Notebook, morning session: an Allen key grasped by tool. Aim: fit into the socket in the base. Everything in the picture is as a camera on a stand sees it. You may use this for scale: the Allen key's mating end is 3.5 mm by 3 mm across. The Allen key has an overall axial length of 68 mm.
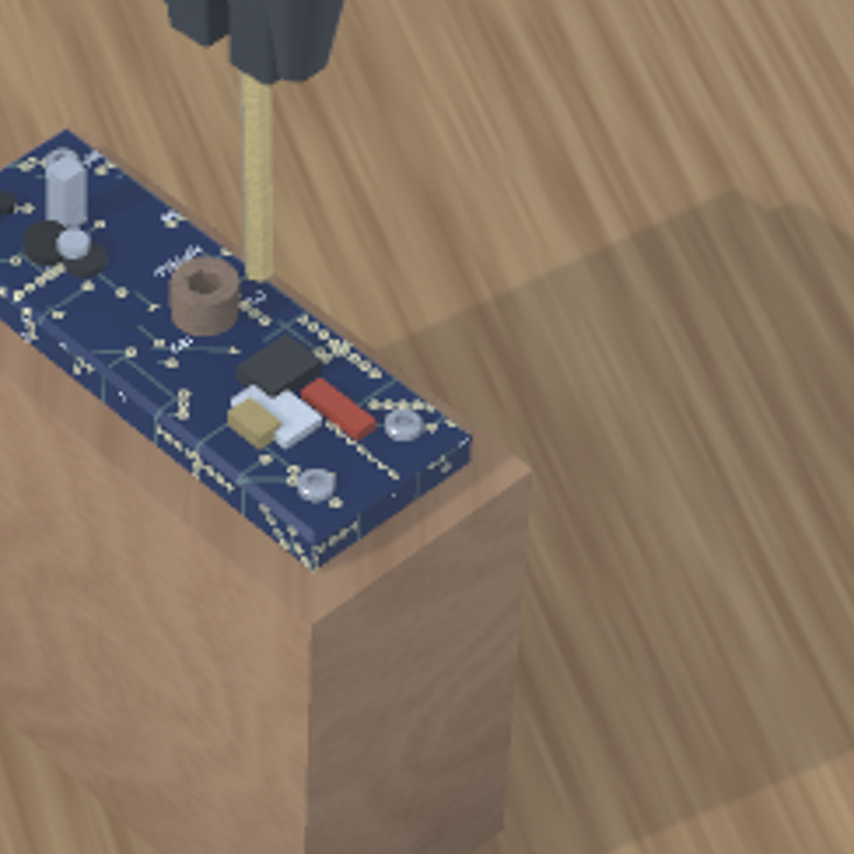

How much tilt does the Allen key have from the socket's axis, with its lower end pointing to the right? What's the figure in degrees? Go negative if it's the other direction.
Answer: 1

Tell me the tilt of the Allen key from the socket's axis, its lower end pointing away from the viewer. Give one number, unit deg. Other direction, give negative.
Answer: -1
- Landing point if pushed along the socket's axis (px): [258, 288]

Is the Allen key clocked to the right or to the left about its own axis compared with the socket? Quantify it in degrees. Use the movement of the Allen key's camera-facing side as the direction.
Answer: Can't tell exactly from this view: somewhere between 19° left and 20° right. A closer look or another angle would help.
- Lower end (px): [259, 273]
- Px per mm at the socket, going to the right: 8.6
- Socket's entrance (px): [204, 281]

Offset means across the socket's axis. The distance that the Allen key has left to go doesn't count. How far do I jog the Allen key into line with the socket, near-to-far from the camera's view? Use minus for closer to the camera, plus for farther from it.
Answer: +1.2 mm
